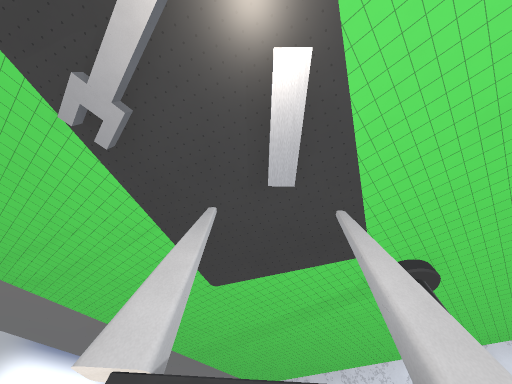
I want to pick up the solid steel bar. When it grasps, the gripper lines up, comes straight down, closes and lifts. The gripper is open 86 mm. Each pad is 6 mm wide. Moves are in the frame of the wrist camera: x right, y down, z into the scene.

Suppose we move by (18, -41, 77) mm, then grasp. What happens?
The fingers miss it, and close on air.
